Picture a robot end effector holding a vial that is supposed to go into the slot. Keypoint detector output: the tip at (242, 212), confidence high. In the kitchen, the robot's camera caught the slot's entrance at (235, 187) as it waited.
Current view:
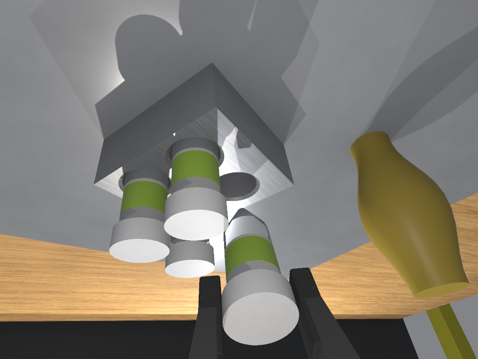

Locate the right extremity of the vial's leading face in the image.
(247, 211)
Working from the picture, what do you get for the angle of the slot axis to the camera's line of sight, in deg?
55°
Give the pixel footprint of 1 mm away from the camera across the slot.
0.8
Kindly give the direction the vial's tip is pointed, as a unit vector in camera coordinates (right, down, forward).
[-0.09, -0.45, 0.89]
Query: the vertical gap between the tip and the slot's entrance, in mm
19.1 mm
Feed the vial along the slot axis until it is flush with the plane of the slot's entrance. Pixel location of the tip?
(239, 189)
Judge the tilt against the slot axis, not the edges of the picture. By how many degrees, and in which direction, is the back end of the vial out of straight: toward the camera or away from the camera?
26°, toward the camera
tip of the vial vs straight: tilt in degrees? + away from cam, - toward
+26°
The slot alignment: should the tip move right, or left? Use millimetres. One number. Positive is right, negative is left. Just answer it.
-2.7
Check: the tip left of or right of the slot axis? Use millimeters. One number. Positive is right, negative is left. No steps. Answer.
2.7
